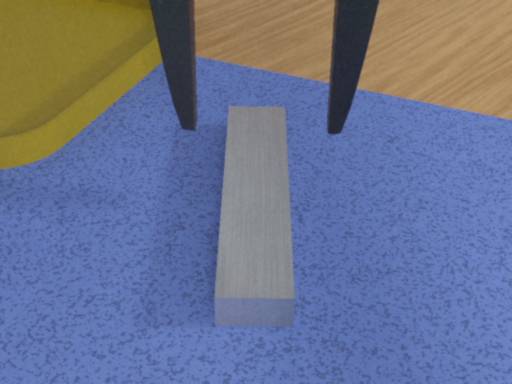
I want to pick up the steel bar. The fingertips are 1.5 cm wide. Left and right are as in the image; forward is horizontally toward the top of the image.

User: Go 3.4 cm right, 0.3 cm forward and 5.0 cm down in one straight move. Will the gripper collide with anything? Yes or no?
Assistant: Yes
